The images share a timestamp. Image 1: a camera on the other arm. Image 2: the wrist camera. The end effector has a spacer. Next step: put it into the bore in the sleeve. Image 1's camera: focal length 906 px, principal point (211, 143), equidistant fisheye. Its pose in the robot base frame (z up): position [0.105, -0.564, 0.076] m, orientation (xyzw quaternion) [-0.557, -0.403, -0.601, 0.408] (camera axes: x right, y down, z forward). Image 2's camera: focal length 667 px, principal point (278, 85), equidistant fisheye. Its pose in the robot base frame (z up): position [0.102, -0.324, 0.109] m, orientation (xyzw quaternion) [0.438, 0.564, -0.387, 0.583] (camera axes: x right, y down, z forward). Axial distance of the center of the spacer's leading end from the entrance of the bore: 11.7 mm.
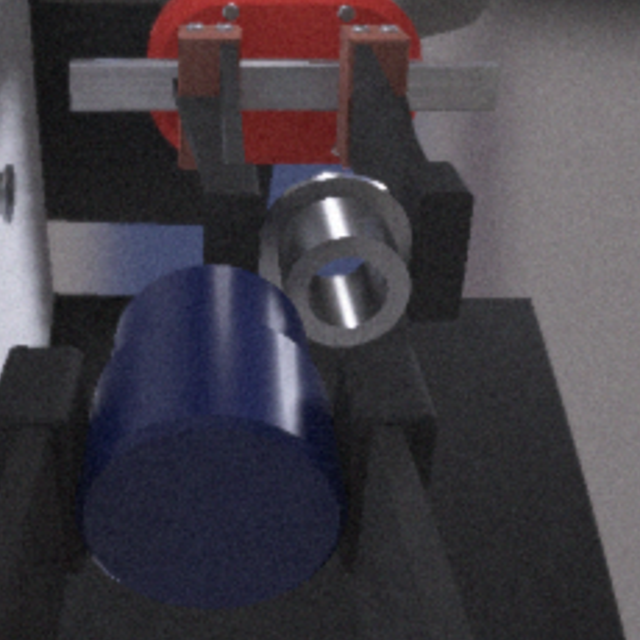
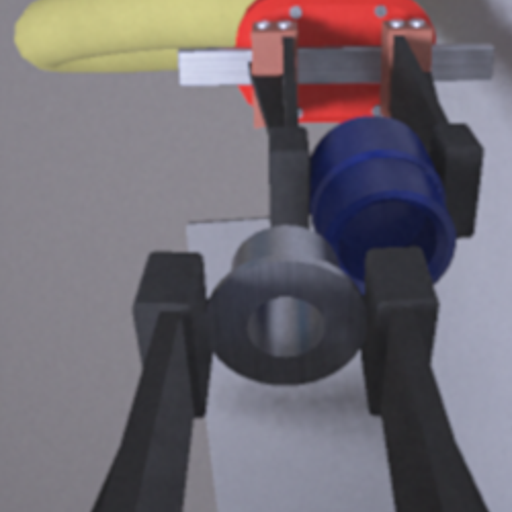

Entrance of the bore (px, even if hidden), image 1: (211, 349)
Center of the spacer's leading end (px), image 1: (347, 293)
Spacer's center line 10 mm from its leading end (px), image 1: (339, 265)
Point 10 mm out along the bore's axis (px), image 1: (211, 316)
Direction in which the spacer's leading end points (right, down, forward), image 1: [0.00, 0.34, -0.94]
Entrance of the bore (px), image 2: (389, 250)
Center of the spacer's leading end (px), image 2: (285, 271)
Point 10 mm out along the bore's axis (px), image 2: (396, 276)
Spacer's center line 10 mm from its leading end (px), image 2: (285, 301)
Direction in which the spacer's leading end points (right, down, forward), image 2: [0.00, -0.31, 0.95]
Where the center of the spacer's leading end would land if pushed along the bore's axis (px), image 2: (284, 240)
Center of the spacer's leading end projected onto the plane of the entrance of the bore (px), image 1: (357, 329)
